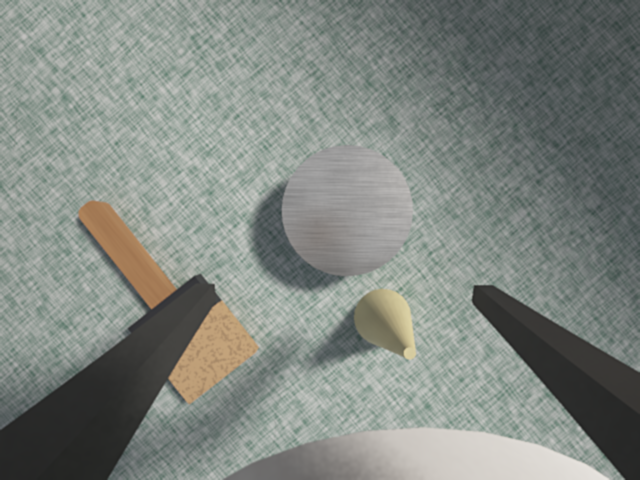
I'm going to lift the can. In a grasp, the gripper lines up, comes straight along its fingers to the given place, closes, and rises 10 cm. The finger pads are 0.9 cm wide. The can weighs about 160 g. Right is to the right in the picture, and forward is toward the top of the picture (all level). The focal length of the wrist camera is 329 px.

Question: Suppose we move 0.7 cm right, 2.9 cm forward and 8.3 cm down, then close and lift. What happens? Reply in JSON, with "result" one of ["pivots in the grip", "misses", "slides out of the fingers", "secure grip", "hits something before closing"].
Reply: {"result": "secure grip"}

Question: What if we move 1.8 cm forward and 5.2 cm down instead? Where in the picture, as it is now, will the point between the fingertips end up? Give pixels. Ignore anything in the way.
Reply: [337, 246]

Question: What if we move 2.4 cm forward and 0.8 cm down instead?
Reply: [342, 235]

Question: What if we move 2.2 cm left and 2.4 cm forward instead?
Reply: [292, 236]

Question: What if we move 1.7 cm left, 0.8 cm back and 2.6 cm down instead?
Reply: [306, 300]

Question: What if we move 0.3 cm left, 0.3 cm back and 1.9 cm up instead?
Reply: [338, 310]

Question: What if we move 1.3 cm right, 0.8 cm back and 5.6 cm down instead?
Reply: [358, 290]

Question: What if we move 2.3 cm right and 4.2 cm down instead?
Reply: [380, 279]
